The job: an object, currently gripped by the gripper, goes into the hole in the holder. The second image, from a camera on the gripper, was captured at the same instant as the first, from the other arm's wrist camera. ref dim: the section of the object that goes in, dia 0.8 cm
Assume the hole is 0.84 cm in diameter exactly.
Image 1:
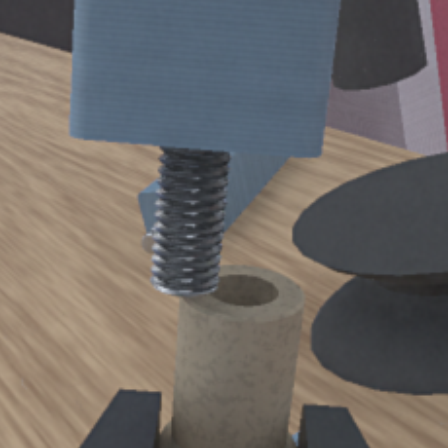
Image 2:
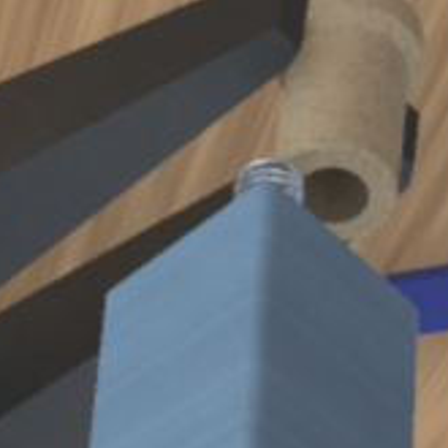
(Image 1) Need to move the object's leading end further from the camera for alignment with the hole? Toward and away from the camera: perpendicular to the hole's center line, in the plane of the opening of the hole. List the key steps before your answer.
Image 1: tip at (184, 285), hole at (242, 290)
Image 2: tip at (270, 184), hole at (332, 195)
Let g be the gap along the axis, d the offset away from image 1's camera, and s the offset to the right in image 1
s ≈ -6.8 mm
In image 1 it looks 0.0 mm out along the axis: 0.9 g + 0.44 d + 0.01 s = 0.0
In image 2 it looks -0.6 mm out along the axis: 0.68 g - 0.52 d + 0.52 s = -0.6
Solving: g = 1.7 mm, d = -3.4 mm
So: yes
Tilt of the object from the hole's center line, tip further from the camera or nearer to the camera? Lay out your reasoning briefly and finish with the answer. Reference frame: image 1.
If it were straight, the object would be seen about 64° from end-on
It's seen about 68° from end-on
Its tail end leans 68 - 64 = 4° further from the camera, so its tip points nearer to the camera
So: nearer
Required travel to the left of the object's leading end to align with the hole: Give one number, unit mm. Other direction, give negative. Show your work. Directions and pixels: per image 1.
Tip at (184, 285), hole at (242, 290)
Gap along the axis ≈ 1.7 mm
Pushed straight in, it lands at (183, 298)
Its miss has a component of 58.6 px to the left
Scale that way ≈ 8.62 px/mm
Offset = 58.6 / 8.62 = 6.8 mm
So: -6.8
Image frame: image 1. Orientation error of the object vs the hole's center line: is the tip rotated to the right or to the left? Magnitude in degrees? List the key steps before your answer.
Tip at (184, 285)
20 mm back along its center line: (199, 108)
If it were straight, that would be at (195, 111)
The difference has a component of 3.0 px to the right
At about 9.54 px/mm, that's 3.0 / 9.54 = 0.3 mm
Its tail end leans asin(0.3 / 20) = 1° that way, so its tip points to the left
So: 1° left
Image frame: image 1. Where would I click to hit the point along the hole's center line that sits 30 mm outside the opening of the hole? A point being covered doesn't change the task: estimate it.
(268, 26)
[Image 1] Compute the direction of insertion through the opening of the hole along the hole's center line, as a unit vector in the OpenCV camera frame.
[-0.04, 0.84, 0.54]
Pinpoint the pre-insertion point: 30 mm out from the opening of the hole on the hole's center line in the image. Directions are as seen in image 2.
(307, 398)
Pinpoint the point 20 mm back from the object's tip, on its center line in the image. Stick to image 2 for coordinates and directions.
(260, 312)
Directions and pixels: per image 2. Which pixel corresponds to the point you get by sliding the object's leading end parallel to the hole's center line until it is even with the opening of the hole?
(271, 173)
